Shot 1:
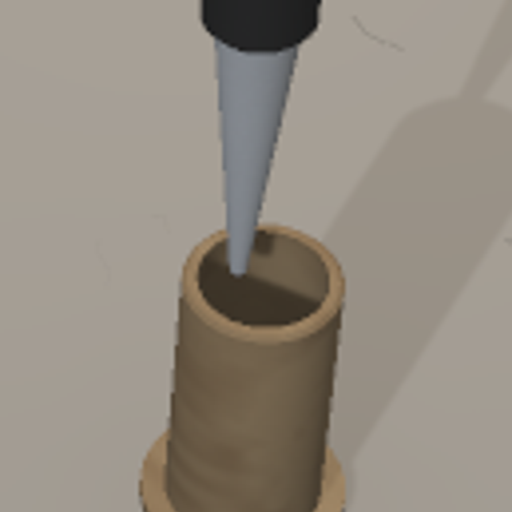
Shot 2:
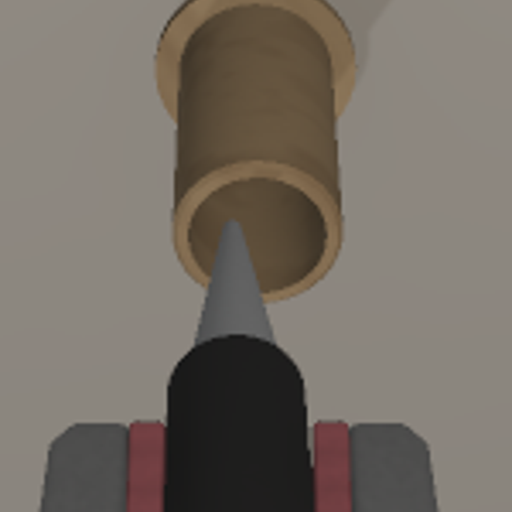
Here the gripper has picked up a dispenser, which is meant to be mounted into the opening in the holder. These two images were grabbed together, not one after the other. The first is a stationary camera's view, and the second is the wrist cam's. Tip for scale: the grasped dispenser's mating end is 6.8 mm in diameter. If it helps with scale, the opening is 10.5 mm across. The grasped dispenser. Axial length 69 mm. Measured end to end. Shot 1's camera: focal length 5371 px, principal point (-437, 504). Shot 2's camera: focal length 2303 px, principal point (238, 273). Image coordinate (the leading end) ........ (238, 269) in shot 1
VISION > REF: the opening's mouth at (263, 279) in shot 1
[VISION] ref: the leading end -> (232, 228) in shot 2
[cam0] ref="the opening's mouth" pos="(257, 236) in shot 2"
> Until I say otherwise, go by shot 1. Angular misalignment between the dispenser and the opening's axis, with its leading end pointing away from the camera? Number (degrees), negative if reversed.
-8
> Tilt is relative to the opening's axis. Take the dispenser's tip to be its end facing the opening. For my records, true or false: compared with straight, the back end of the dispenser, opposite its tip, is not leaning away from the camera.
False
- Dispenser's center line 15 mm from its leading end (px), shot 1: (250, 120)
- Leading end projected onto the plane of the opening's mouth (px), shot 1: (237, 271)
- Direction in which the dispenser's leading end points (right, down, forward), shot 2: [-0.01, -0.45, 0.89]
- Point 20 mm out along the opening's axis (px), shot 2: (259, 398)
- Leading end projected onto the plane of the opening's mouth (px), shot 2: (232, 226)
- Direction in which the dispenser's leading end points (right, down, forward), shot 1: [0.02, 0.74, 0.67]
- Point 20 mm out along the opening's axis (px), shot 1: (281, 101)
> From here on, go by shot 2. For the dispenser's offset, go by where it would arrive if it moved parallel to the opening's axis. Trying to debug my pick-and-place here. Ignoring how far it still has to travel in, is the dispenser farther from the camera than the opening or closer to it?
Closer
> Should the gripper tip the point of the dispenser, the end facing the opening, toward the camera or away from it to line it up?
Toward the camera
